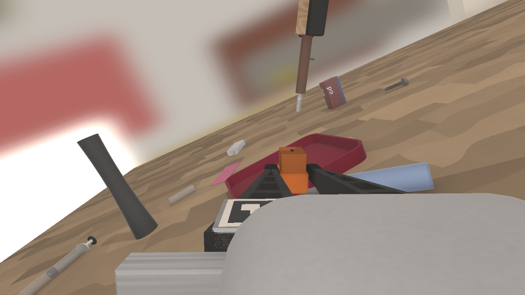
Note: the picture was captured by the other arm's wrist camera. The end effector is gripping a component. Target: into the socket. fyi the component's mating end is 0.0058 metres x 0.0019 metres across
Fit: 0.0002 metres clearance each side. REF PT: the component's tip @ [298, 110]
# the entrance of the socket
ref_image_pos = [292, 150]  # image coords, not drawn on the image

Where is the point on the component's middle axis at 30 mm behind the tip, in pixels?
[304, 56]
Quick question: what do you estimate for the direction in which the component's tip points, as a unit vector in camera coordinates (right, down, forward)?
[-0.07, 0.93, 0.37]
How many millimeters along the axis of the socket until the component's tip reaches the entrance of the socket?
24 mm
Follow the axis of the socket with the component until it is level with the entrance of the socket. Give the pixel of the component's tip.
[297, 150]
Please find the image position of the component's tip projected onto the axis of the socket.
[293, 110]
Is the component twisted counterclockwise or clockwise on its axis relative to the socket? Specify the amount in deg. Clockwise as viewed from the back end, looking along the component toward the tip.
Can't tell exactly from this view: probably between 47 deg clockwise and 0 deg. I'd look again from closer, or from another side.
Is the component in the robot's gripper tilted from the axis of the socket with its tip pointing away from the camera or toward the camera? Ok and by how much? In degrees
Away, 8 deg
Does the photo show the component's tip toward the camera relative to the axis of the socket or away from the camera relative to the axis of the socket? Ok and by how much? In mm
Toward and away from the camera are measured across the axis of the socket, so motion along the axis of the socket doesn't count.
Hard to tell from this view: probably between 8 mm toward and 3 mm away. I'd look again from closer, or from another side.
